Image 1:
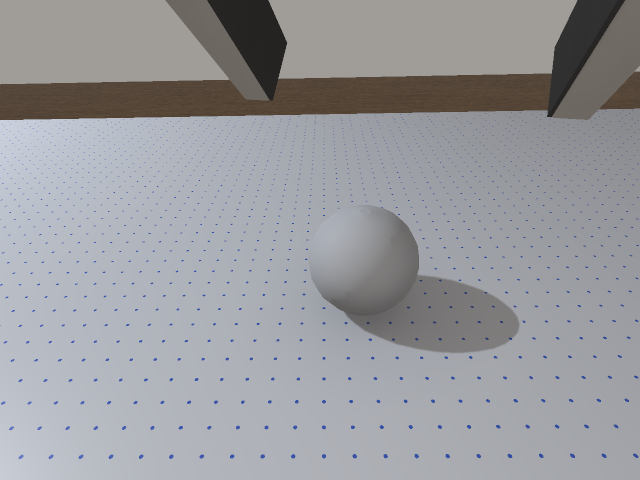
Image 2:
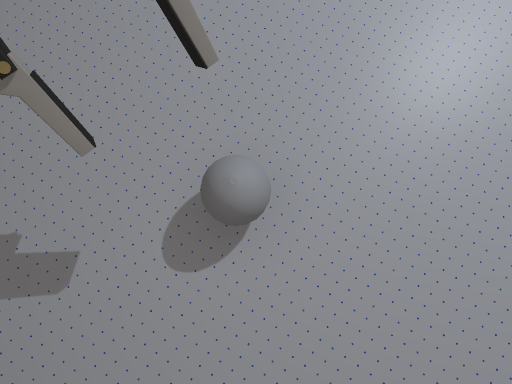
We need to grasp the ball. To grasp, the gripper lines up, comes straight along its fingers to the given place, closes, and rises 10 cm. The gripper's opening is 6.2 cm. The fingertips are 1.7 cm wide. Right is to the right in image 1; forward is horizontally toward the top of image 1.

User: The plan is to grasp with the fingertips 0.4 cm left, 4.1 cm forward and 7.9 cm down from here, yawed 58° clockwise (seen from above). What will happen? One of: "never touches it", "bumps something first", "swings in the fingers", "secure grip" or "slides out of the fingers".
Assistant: secure grip
